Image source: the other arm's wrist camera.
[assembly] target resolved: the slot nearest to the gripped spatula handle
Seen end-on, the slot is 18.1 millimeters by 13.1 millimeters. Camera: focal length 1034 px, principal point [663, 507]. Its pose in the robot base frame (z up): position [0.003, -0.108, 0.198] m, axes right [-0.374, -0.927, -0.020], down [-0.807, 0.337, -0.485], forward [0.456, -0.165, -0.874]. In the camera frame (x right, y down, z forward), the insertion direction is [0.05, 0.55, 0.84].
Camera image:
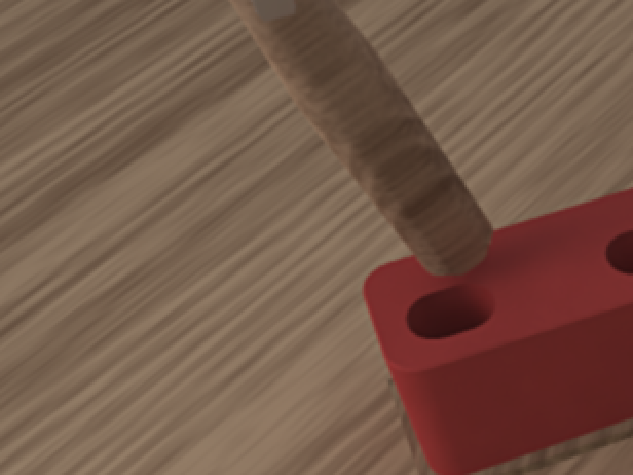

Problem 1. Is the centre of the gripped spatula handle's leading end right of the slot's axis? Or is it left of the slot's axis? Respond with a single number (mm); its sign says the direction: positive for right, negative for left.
+6.0
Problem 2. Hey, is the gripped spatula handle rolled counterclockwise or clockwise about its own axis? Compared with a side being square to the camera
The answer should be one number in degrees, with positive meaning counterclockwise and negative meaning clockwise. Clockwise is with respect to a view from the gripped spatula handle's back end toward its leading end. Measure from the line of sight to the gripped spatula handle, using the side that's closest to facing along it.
+1
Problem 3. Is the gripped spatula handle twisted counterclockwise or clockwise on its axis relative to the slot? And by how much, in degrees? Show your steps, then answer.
Across its leading end, its midline runs from [447, 272] to [486, 244]
Matched to the slot, that would run from [446, 270] to [487, 246]
So it's rolled about 10° counterclockwise
=> Counterclockwise, 10°
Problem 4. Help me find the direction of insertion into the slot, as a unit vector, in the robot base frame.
[-0.08, 0.00, -1.00]
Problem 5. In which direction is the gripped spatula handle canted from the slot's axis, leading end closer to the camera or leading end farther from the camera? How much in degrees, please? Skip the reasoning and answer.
Farther, 1°
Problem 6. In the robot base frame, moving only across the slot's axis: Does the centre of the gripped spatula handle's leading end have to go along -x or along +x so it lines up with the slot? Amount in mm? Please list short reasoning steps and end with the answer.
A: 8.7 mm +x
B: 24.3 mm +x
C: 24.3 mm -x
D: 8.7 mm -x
Move right ≈ -6.0 mm, along [-0.07, -1.00, 0.01]
Move farther from the camera ≈ -9.2 mm, along [0.99, -0.07, -0.08]
x: -6.0 × -0.07 + -9.2 × 0.99 = -8.7 mm
=> D
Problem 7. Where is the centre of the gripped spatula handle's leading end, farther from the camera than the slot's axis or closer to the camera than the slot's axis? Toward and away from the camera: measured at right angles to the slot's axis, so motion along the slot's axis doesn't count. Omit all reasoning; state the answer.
Farther
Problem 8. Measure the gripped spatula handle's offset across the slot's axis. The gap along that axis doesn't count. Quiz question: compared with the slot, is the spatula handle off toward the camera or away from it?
Away from it
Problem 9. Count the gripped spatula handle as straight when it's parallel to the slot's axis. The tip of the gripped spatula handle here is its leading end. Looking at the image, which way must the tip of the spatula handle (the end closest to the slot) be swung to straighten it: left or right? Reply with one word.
left
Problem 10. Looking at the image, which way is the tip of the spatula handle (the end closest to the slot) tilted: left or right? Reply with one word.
right
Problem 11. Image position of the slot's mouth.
[451, 311]
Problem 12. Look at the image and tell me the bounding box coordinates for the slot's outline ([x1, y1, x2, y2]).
[406, 283, 495, 339]
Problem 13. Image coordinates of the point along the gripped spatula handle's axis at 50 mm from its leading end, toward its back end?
[322, 59]
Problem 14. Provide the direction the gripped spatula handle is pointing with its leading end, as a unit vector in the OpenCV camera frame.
[0.30, 0.43, 0.85]
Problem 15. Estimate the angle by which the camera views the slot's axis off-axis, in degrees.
46°
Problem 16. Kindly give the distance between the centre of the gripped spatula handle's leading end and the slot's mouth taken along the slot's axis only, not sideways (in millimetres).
3.9 mm
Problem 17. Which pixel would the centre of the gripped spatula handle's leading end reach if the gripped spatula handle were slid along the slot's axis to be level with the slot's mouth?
[470, 272]
